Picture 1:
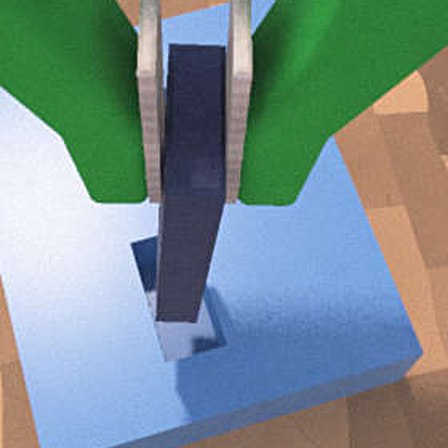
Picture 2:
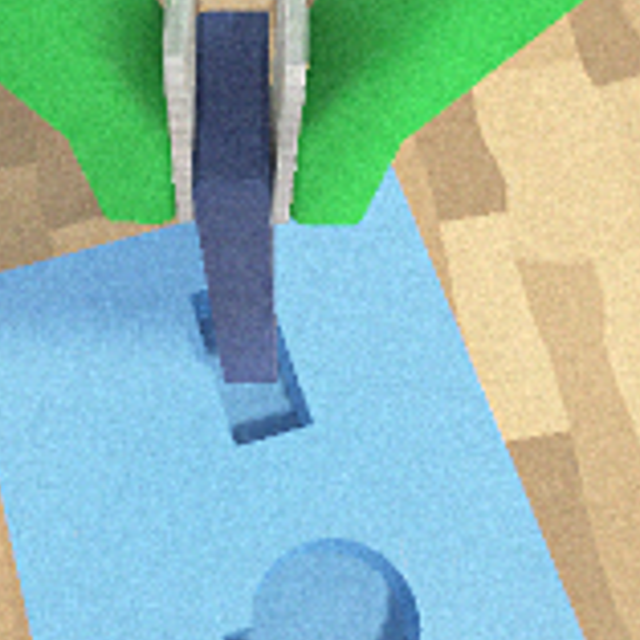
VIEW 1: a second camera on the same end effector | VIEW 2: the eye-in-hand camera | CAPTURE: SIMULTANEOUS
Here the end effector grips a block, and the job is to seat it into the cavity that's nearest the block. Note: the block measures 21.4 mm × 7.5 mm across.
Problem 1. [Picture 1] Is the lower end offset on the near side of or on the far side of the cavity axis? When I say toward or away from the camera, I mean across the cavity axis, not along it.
Near side

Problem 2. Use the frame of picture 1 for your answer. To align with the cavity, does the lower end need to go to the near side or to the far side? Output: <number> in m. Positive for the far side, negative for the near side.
+0.0010

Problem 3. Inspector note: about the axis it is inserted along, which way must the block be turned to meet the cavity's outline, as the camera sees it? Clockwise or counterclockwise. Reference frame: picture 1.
counterclockwise

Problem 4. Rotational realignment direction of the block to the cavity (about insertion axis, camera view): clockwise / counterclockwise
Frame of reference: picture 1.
counterclockwise

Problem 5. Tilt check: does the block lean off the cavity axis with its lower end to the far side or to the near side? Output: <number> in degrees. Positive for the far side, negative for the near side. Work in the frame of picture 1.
+2

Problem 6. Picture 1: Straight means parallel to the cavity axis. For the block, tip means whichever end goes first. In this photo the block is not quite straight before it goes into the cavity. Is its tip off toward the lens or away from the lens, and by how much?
Away from the lens, 2°

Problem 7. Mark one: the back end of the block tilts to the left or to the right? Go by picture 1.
right

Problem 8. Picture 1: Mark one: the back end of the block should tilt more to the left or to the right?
left

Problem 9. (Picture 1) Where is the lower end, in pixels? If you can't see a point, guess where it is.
[176, 267]

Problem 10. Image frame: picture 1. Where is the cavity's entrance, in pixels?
[177, 292]

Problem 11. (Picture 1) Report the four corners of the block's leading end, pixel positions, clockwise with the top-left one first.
[162, 217], [193, 218], [191, 319], [159, 318]

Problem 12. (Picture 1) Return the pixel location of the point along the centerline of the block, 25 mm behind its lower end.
[183, 218]

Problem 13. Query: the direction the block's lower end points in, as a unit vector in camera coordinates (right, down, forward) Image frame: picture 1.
[-0.03, 0.38, 0.93]

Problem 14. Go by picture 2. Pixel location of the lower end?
[250, 315]

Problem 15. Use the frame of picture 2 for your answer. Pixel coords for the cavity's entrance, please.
[249, 357]

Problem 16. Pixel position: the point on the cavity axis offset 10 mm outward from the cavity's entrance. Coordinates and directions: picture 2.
[250, 337]

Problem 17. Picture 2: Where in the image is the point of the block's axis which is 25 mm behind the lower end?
[244, 243]

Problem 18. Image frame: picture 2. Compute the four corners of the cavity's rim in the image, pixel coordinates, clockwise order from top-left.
[188, 293], [262, 273], [313, 424], [235, 447]

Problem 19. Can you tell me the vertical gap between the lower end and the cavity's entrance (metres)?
0.0174

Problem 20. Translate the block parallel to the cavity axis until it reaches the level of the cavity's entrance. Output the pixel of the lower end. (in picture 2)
[248, 351]

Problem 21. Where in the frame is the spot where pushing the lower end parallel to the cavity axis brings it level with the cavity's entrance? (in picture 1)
[177, 297]
